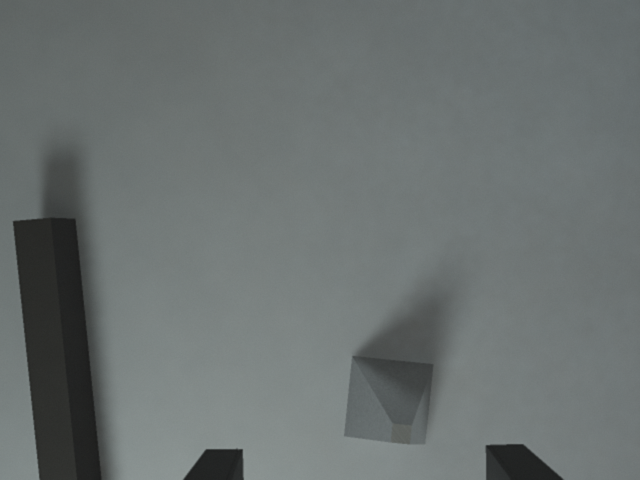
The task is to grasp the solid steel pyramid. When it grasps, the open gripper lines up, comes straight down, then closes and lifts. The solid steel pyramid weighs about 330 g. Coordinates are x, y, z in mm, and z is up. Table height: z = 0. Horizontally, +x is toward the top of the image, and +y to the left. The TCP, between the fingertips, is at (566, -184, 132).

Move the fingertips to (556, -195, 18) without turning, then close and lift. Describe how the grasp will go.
A finger catches its edge, and pushes it aside.
